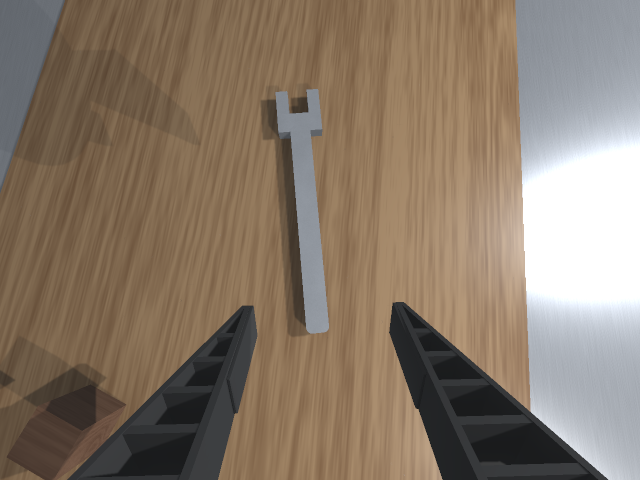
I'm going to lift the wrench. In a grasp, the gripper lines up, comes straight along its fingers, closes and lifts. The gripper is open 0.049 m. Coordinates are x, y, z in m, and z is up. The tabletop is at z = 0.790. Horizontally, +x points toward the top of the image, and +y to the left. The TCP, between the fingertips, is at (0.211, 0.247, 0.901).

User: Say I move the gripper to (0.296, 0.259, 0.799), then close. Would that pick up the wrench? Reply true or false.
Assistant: true

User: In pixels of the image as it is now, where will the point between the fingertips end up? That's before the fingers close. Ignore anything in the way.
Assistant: (305, 193)

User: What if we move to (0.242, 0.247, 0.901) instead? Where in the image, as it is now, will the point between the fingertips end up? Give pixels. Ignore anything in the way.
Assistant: (323, 234)

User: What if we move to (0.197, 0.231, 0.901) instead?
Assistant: (368, 359)

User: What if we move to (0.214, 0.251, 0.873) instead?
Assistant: (314, 305)

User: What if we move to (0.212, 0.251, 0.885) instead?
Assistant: (312, 313)
